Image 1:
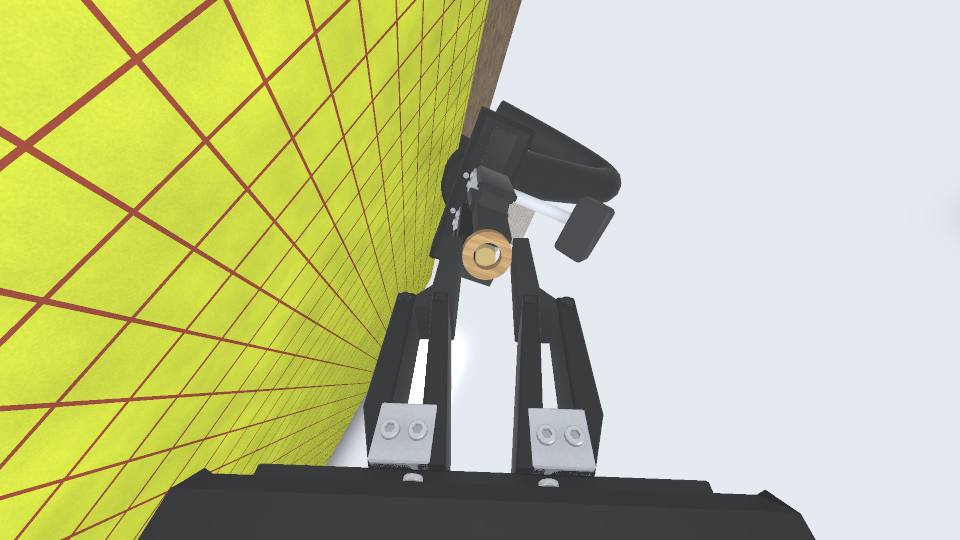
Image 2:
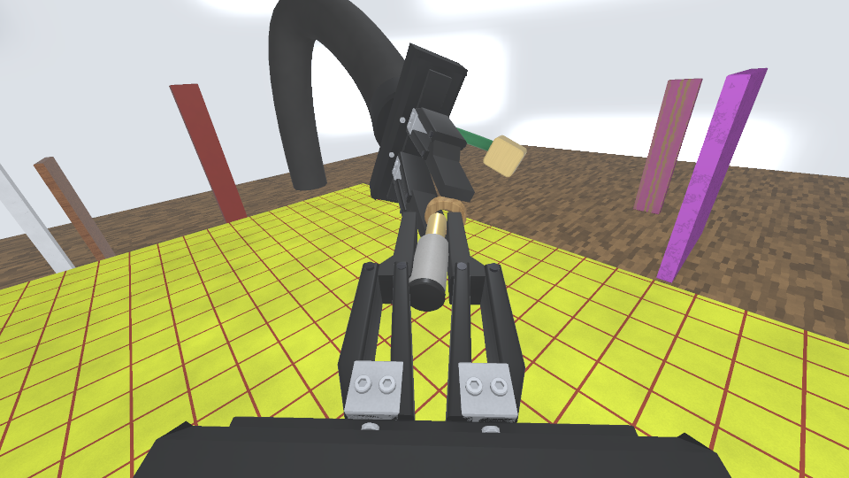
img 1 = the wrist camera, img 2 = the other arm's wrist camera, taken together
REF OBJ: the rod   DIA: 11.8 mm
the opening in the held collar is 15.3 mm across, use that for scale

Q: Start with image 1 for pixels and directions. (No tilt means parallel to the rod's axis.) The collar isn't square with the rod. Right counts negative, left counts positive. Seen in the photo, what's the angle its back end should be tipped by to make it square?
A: 7°
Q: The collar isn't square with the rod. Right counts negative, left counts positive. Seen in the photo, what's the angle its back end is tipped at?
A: -7°
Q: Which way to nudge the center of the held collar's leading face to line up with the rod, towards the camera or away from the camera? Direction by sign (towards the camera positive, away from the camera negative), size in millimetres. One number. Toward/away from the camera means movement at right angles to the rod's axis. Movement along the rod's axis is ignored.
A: -5
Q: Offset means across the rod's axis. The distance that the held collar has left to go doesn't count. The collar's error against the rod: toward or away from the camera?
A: Toward
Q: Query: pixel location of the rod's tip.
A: (485, 257)
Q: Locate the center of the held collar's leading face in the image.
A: (486, 252)
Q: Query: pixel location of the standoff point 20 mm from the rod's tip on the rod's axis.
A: (484, 269)
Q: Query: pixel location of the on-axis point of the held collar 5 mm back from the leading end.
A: (487, 255)
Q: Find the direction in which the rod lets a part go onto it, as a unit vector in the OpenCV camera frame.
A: [0.03, -0.36, 0.93]
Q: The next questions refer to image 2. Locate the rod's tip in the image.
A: (437, 221)
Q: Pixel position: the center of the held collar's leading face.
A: (445, 218)
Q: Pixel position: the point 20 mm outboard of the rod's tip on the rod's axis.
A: (440, 206)
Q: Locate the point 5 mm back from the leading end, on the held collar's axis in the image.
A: (445, 214)
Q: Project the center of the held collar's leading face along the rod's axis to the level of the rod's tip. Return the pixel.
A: (444, 223)
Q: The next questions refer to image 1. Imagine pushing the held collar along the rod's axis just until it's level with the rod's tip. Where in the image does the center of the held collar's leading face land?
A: (486, 249)
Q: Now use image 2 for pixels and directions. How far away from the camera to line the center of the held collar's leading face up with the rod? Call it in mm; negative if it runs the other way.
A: -1
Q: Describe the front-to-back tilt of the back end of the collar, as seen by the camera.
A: Leaning toward the camera
